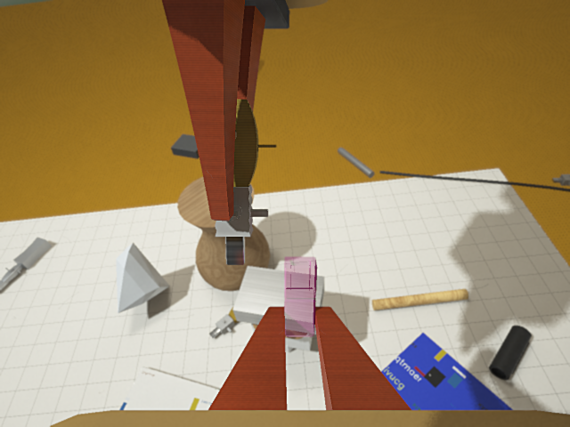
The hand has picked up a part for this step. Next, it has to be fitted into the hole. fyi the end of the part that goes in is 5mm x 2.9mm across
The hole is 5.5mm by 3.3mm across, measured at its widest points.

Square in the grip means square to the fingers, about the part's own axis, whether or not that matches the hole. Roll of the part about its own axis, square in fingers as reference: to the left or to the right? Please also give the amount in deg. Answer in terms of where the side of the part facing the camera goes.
right, 5°

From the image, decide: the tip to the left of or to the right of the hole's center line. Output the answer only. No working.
left

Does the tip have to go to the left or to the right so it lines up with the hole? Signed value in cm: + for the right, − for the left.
1.82

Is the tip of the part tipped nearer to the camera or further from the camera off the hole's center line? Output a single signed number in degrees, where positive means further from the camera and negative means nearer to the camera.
-11
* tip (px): [235, 263]
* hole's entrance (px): [300, 262]
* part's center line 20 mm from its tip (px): [234, 192]
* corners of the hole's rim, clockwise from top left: [290, 259], [309, 259], [310, 265], [291, 265]
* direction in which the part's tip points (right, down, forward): [0.00, 0.99, 0.17]
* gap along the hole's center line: 0.04 cm
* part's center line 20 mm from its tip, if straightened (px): [232, 195]
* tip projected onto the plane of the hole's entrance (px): [235, 264]
